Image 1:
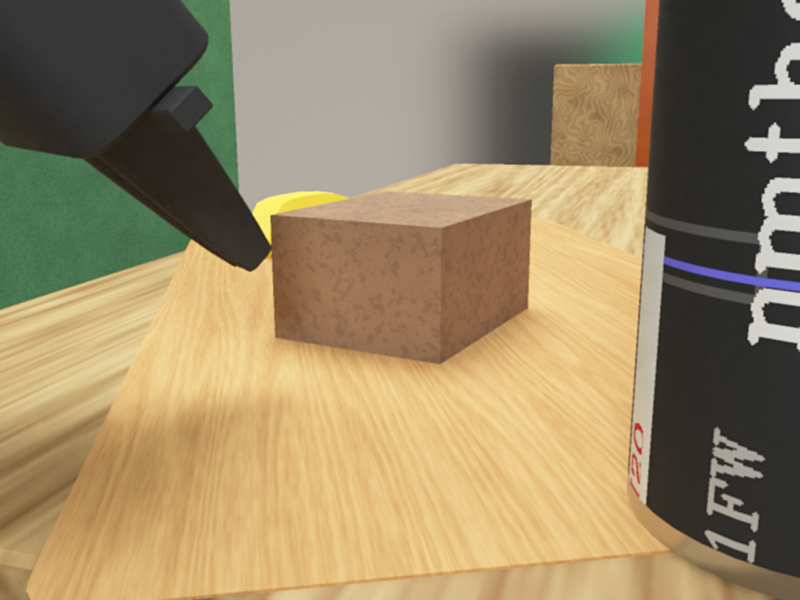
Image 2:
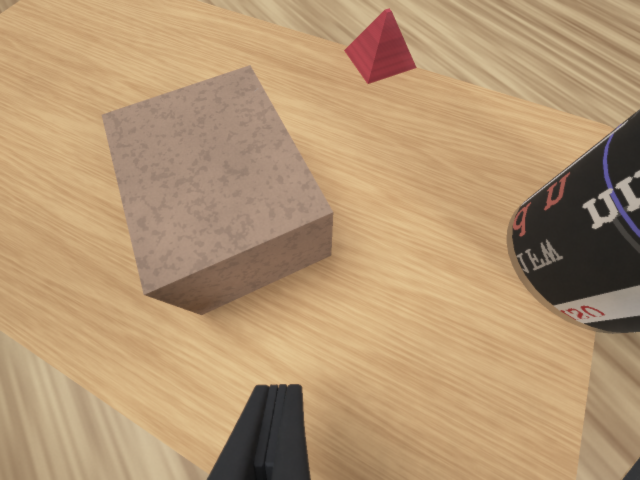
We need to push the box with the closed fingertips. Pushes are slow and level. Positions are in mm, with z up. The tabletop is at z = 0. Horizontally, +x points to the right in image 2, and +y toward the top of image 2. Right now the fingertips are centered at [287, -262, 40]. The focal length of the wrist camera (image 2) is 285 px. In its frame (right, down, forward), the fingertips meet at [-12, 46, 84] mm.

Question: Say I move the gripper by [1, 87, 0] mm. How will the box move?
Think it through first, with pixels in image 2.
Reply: The push goes from [279, 395] to [293, 155].
In image 2, it goes mostly up.
The center of mass is at [225, 190]. Projected to the push's height, it's at [212, 168].
The push's line passes right of the center of mass.
Pushing up, right of the center of mass, turns it counterclockwise.
Answer: It slides, and turns counterclockwise by about 30° (seen from above).
